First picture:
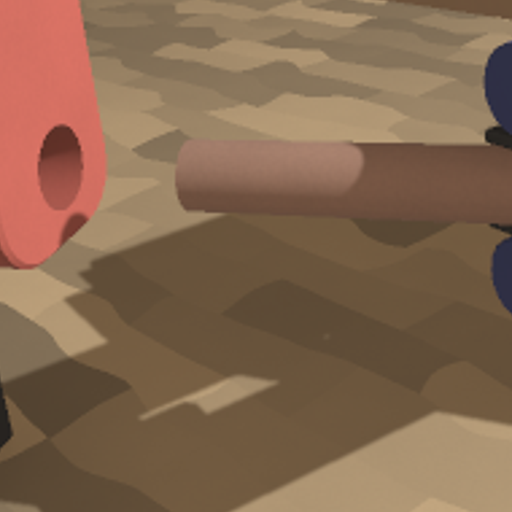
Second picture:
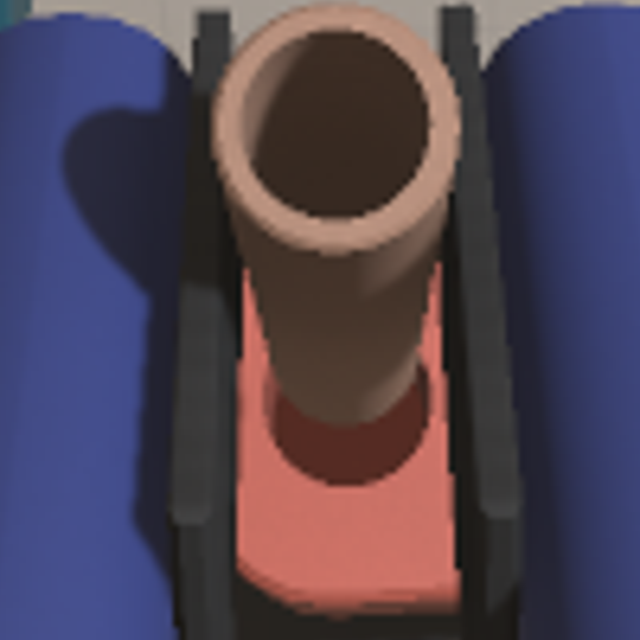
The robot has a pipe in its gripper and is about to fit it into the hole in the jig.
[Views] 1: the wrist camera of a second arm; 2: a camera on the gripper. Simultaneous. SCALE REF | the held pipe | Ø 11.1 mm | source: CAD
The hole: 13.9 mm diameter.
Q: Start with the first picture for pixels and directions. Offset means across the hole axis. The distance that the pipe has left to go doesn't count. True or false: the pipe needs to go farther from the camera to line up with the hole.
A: True
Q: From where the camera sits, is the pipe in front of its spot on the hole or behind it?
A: in front
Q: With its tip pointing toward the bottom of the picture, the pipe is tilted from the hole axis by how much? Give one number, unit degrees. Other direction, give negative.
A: 0
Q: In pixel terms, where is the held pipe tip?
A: (190, 175)
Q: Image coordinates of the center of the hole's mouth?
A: (61, 167)
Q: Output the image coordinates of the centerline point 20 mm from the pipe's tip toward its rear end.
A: (315, 179)
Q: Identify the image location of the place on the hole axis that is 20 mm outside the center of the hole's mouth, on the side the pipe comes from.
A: (175, 171)
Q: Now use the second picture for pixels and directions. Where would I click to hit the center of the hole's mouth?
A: (347, 397)
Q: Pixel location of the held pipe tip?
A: (343, 345)
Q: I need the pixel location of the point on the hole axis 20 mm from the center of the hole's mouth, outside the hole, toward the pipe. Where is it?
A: (345, 368)
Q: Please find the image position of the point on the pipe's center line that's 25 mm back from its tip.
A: (342, 298)
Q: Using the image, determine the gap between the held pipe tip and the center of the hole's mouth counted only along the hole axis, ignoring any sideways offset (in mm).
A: 23.1
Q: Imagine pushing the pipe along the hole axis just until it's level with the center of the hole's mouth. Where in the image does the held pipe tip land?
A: (346, 381)
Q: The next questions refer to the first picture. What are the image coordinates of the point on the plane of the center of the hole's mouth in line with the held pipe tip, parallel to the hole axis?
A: (57, 170)
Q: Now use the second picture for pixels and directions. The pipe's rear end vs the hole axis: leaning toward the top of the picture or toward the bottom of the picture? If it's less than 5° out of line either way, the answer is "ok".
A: ok
